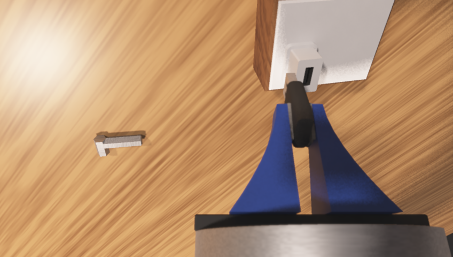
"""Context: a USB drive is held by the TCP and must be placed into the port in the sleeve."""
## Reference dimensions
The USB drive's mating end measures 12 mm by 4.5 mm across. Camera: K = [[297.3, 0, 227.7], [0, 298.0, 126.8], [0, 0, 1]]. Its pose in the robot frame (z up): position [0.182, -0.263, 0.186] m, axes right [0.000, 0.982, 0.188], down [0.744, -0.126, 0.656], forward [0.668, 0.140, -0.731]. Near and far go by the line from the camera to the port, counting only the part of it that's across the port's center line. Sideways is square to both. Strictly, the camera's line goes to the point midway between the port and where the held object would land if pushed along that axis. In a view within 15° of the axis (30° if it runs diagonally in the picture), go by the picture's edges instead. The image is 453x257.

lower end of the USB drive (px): [288, 82]
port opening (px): [307, 76]
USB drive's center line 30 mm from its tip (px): [299, 122]
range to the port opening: 17.9 cm
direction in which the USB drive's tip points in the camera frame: [0.00, -0.67, 0.74]
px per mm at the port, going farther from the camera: 1.3
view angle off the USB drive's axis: 35 deg
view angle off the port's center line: 41 deg
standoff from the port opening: 17.7 mm
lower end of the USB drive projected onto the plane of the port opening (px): [277, 65]

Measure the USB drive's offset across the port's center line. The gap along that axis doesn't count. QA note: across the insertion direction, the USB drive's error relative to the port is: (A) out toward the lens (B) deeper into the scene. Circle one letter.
A

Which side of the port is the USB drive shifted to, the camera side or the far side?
The camera side, 18.9 mm.

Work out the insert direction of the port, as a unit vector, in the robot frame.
[0.00, 0.00, -1.00]

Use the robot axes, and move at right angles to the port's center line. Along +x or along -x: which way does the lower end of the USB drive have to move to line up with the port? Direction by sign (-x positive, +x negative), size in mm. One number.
-9.6

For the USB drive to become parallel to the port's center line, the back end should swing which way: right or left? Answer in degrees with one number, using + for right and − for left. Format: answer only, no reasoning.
9

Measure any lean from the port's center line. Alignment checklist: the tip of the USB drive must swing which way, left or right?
left

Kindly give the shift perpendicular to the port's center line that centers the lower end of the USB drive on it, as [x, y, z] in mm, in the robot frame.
[9.6, 19.0, 0.0]

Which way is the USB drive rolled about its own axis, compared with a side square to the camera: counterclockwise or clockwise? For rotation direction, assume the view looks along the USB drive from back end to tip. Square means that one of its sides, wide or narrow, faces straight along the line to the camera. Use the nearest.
clockwise

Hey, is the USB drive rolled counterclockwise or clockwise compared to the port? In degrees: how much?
0 deg

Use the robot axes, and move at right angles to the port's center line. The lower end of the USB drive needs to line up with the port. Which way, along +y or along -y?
+y
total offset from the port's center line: 21.3 mm
